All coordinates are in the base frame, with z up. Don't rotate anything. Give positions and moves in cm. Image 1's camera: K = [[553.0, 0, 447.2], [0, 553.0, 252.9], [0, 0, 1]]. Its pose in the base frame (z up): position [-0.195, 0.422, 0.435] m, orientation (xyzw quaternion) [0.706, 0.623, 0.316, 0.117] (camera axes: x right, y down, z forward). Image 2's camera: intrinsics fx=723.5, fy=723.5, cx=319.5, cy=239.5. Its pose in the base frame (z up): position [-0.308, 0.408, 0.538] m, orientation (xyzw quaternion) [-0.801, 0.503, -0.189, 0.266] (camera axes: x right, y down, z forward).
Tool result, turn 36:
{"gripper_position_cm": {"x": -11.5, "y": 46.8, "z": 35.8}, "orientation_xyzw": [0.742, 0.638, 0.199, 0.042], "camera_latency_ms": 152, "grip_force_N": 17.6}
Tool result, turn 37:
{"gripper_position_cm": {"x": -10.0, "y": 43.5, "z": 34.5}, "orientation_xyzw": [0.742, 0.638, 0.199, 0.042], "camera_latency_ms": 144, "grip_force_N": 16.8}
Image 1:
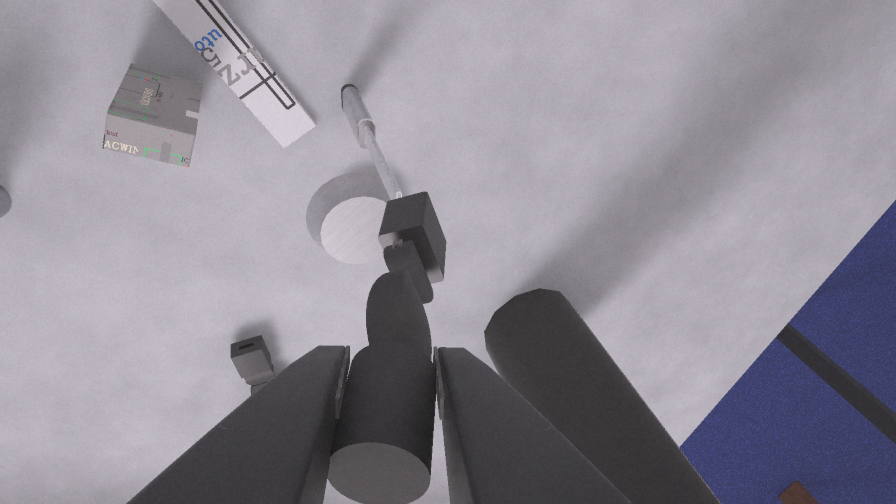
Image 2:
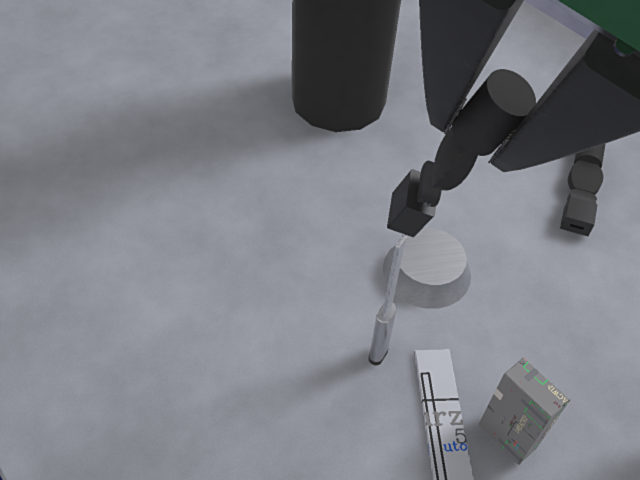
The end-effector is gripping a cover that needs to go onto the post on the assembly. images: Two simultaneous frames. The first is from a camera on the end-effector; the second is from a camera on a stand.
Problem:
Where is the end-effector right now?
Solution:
{"x": -10.0, "y": 43.5, "z": 34.5}
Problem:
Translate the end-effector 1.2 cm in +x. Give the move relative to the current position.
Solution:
{"x": 1.2, "y": 0.0, "z": 0.0}
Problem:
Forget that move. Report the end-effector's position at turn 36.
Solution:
{"x": -11.5, "y": 46.8, "z": 35.8}
